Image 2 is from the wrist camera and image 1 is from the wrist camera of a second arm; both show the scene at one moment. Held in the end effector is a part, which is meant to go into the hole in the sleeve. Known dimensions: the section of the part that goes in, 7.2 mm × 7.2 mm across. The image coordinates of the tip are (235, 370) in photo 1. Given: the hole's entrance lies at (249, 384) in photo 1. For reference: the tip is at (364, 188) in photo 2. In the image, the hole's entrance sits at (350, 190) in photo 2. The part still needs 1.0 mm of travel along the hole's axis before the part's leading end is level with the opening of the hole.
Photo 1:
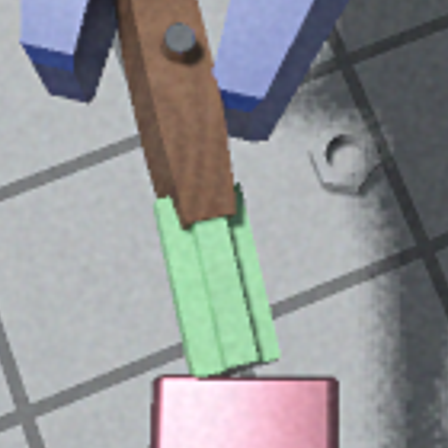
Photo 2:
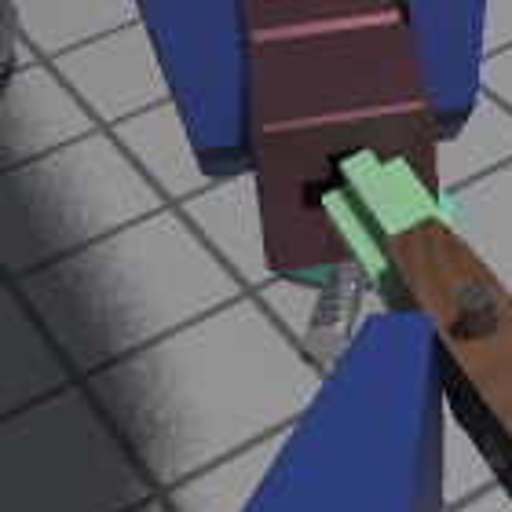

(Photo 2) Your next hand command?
Swing the part's tail end 14° left, pivoting on its tip. Turn it 12° clockwise, as seen from its tail end. Move the part 1.2 mm left and 0.7 mm farther from the camera. Then slide it straight in.
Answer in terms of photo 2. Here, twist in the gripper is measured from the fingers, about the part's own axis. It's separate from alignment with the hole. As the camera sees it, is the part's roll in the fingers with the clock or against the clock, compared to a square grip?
against the clock
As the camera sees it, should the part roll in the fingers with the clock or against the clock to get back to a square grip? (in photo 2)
with the clock
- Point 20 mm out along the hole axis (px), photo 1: (253, 143)
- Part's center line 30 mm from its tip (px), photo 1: (157, 25)
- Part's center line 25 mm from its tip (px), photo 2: (495, 375)
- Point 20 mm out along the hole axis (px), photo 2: (383, 357)
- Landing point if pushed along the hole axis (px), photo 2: (362, 180)
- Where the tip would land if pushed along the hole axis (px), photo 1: (235, 383)
